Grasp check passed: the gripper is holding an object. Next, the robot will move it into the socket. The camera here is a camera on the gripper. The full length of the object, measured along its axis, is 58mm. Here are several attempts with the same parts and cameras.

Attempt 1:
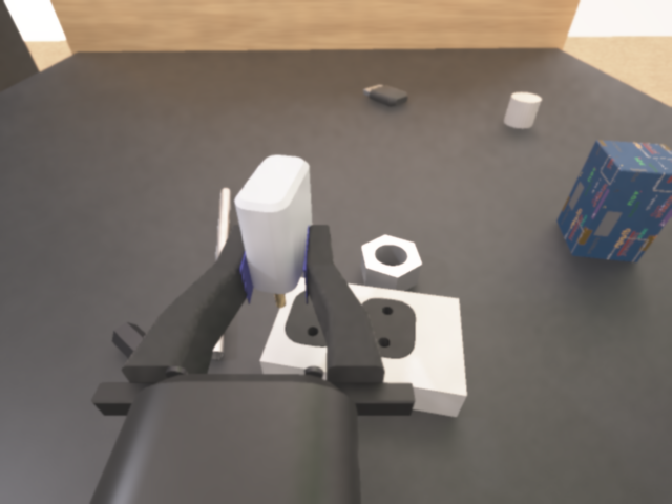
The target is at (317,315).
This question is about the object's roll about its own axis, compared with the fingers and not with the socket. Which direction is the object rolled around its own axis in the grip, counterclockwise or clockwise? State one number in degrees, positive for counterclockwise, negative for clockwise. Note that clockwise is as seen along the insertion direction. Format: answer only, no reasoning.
-12
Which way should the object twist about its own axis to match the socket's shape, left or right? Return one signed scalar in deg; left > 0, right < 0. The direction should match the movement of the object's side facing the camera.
-1

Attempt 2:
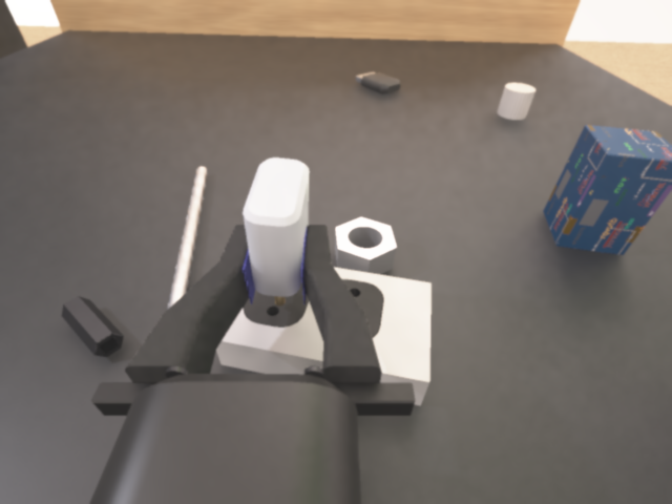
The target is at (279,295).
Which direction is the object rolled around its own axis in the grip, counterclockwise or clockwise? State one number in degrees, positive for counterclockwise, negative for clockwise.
-4
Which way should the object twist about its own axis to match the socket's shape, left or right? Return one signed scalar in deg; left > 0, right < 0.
8

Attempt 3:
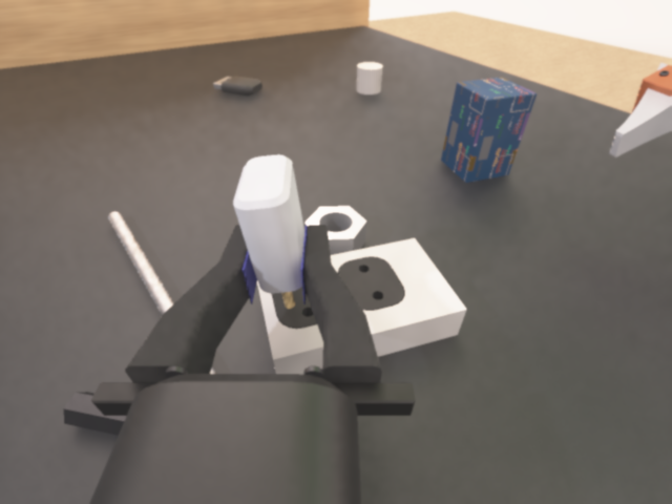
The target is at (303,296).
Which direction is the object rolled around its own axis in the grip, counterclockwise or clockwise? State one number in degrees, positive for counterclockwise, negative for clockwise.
3
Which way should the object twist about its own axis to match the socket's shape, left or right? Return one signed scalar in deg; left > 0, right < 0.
-14

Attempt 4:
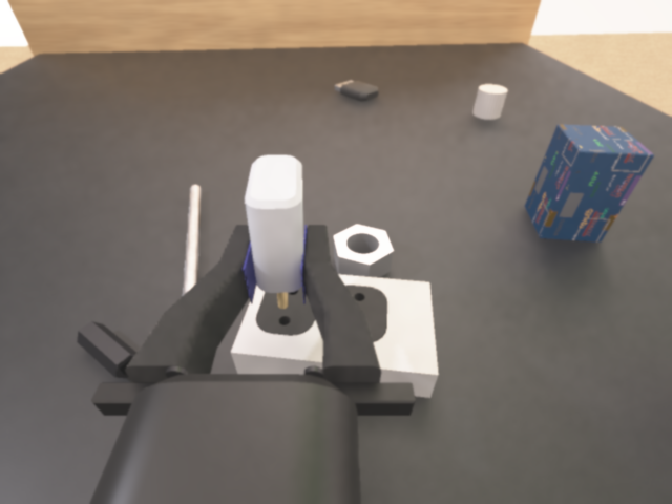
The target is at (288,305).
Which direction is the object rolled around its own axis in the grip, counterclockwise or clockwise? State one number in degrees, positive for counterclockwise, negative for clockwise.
4
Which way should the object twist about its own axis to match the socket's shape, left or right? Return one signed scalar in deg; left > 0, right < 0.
11
